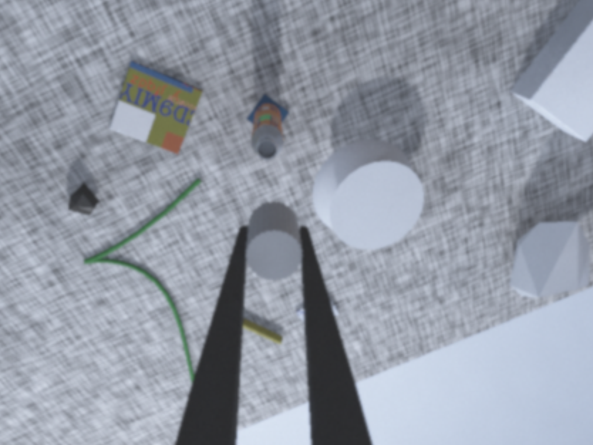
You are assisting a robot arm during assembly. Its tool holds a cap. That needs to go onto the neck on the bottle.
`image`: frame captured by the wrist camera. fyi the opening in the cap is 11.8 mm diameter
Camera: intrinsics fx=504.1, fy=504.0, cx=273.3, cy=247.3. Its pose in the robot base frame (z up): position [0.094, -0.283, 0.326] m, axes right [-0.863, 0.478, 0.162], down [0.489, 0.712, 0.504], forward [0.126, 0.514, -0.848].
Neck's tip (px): (267, 149)
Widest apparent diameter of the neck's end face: 22 px
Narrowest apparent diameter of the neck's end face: 22 px
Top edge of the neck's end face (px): (267, 138)
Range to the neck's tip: 24.6 cm
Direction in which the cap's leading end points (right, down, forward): [-0.01, -0.45, 0.90]
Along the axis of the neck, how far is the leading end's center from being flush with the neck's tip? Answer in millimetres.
Can't tell exactly when looking along the axis: probably 78 to 103 mm. A side view would settle it.
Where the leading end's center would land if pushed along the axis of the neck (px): (272, 158)
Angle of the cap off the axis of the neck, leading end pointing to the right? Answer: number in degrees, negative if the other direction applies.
-0.1
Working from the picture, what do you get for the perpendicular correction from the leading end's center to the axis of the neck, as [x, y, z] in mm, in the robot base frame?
[-0.1, -4.8, -0.9]
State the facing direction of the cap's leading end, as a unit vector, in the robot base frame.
[-0.10, 0.14, -0.99]
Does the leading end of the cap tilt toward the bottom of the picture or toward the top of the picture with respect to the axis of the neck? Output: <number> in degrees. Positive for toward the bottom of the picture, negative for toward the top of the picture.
-2.5
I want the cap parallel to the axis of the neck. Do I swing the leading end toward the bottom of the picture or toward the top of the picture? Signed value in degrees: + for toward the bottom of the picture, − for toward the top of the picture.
2.5
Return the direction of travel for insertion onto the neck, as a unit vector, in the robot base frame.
[-0.08, 0.18, -0.98]
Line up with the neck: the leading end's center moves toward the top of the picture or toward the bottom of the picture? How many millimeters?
Up, 4.3 mm
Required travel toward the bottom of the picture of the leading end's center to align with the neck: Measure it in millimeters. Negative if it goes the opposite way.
-4.3
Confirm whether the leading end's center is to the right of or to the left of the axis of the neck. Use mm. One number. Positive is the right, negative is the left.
2.4
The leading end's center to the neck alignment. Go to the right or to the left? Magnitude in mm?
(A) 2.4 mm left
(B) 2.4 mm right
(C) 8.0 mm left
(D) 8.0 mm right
A
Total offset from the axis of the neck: 4.9 mm
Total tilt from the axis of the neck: 2.5°
